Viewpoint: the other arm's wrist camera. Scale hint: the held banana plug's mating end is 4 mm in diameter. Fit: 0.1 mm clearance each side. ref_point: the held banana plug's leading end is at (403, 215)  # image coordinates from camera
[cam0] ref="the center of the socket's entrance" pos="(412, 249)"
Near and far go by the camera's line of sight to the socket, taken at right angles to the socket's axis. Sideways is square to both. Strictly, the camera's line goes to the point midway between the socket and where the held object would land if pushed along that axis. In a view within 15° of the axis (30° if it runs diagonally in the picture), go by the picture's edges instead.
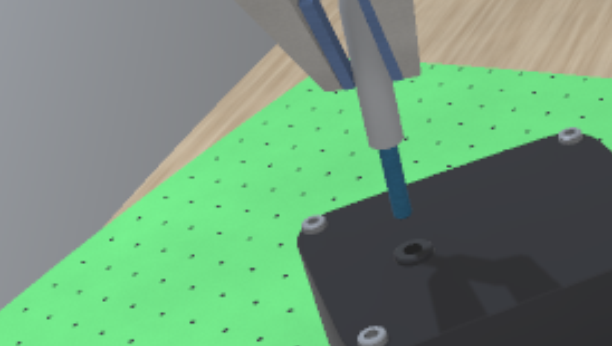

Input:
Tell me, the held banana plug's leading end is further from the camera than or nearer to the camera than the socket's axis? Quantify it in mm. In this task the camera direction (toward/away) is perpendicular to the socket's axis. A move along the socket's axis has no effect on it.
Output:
nearer, 1.1 mm
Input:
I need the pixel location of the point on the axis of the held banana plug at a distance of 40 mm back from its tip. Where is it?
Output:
(365, 41)
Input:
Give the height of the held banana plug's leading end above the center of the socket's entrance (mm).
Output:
9.0 mm
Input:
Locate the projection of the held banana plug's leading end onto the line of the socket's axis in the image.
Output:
(403, 212)
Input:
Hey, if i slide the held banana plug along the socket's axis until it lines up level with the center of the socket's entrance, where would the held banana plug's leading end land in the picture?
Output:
(412, 252)
